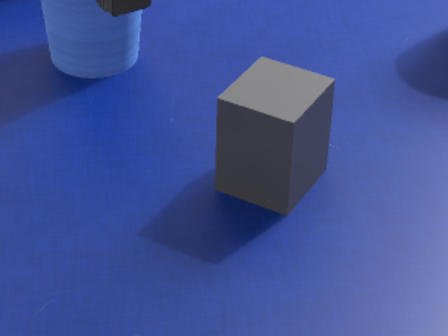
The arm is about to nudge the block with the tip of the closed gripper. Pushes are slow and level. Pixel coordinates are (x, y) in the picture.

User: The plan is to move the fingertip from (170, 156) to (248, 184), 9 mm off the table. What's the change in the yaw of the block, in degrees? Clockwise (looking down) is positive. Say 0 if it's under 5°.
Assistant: -53
